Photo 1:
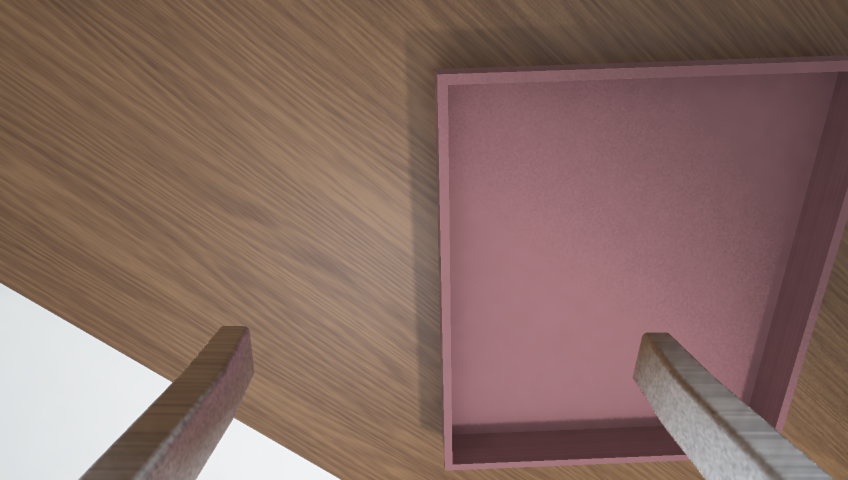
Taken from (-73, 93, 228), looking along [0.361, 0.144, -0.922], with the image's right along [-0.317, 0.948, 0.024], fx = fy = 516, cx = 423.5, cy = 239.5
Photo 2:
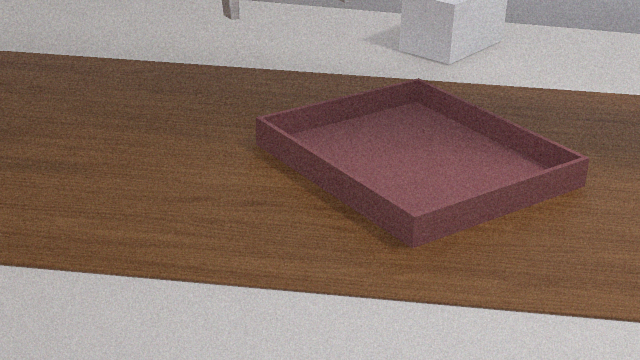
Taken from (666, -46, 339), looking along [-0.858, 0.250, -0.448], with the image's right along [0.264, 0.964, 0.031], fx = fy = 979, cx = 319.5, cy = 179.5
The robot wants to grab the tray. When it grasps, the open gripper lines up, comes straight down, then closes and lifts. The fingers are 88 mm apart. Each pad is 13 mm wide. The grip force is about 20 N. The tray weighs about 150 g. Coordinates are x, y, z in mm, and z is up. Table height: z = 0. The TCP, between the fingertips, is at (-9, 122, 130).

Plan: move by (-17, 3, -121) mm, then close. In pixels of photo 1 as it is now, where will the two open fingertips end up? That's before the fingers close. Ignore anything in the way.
(346, 157) and (548, 163)

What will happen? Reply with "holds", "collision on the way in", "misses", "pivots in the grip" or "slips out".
holds

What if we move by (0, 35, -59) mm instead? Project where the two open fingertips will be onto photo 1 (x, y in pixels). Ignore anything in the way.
(402, 276) and (657, 280)

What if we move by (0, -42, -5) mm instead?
(72, 291) and (466, 297)

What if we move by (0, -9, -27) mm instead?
(245, 284) and (567, 290)

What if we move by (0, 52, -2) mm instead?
(466, 399) and (817, 402)

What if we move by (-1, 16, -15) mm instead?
(332, 330) and (669, 335)

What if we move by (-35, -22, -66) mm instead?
(264, 120) and (543, 128)

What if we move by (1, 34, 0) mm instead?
(397, 391) and (762, 394)
